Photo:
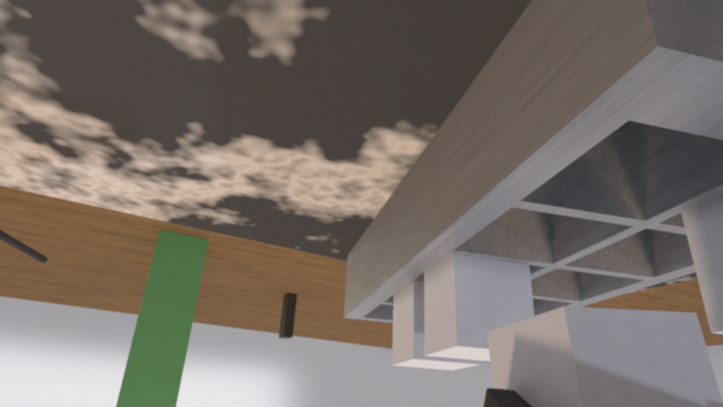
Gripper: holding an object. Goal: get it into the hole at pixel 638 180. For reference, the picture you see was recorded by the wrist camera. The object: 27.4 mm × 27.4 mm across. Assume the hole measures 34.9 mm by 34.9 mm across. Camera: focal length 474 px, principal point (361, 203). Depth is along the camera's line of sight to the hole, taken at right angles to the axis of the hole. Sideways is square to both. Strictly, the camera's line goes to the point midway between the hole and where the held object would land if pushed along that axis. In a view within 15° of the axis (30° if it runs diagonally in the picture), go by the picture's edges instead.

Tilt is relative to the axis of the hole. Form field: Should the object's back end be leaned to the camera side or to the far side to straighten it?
The back end should be leaned 2° to the camera side.

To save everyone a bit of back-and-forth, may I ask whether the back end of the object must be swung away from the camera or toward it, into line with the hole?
Toward

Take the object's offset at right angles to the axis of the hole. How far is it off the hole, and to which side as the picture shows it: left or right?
14.9 mm to the left

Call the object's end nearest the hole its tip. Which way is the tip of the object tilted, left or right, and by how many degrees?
Left, 3 degrees
